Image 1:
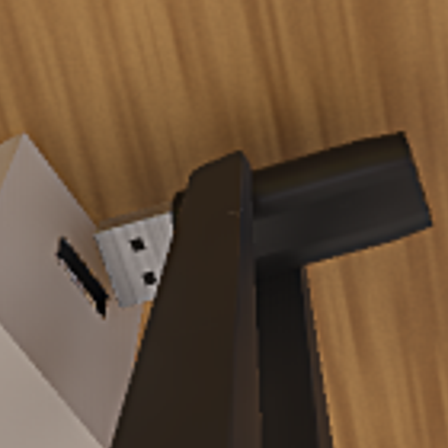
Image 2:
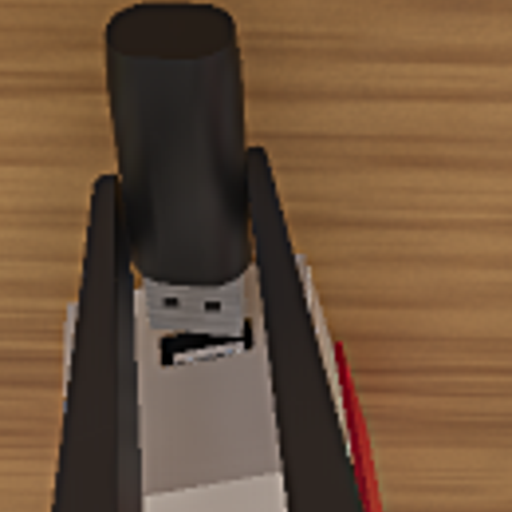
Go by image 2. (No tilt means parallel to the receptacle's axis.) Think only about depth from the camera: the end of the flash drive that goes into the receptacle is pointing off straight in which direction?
Away from the camera
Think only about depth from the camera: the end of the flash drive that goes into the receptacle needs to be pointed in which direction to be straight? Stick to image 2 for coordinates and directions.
Toward the camera
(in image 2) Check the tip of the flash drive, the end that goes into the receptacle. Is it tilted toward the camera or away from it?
Away from it
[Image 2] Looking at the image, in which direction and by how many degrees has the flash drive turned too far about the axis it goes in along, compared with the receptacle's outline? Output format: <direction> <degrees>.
clockwise 12.6
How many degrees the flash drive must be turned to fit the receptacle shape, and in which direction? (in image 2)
12.6° counterclockwise
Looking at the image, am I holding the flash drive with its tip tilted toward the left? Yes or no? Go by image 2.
Yes
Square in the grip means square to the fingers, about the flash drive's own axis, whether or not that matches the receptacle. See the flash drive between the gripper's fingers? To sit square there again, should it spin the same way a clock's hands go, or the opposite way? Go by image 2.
It should spin the opposite way to a clock's hands, by 12.7°.
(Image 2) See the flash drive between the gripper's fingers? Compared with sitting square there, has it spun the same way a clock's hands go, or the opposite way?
It has spun the same way as a clock's hands, by 12.7°.
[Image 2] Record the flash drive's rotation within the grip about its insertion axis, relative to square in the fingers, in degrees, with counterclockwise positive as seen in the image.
-12.7°
